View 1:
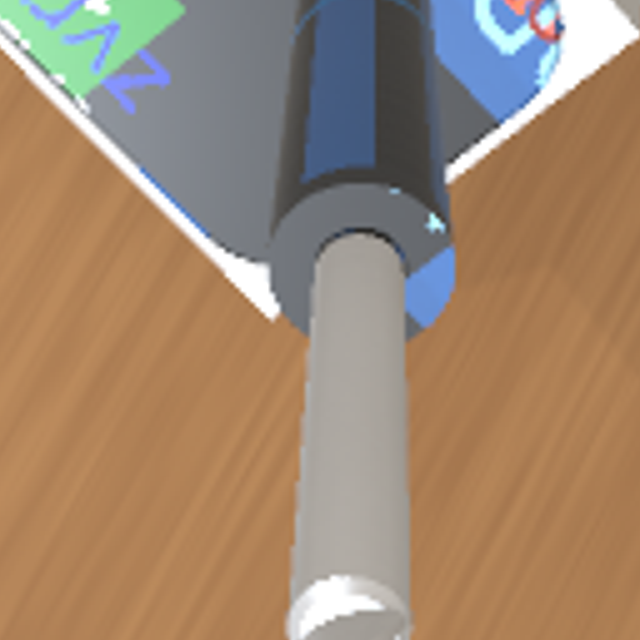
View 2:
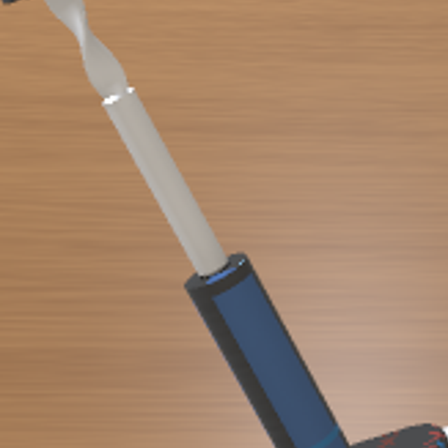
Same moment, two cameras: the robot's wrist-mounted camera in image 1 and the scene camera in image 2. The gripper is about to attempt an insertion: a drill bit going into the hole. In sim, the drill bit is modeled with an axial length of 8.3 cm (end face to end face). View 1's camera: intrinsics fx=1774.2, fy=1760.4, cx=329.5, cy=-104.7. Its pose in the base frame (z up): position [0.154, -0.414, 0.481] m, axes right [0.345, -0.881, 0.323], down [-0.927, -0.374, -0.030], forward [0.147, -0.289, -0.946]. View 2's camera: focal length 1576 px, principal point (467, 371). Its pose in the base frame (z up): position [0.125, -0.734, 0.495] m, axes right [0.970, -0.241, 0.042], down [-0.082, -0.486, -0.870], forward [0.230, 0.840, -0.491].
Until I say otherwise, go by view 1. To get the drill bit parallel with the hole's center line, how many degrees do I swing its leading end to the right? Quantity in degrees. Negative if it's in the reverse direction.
0

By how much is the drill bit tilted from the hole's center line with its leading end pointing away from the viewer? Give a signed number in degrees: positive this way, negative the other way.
0

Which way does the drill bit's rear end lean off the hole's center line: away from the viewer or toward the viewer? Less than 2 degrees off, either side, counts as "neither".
neither
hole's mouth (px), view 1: (360, 268)
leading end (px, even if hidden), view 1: (359, 269)
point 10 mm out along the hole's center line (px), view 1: (359, 343)
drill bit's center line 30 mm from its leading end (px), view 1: (351, 541)
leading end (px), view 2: (214, 269)
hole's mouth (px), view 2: (215, 270)
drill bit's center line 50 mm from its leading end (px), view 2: (81, 31)
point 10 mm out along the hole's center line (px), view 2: (190, 225)
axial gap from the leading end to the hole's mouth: 0.2 mm
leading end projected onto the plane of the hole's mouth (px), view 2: (215, 270)
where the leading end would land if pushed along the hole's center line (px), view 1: (359, 268)
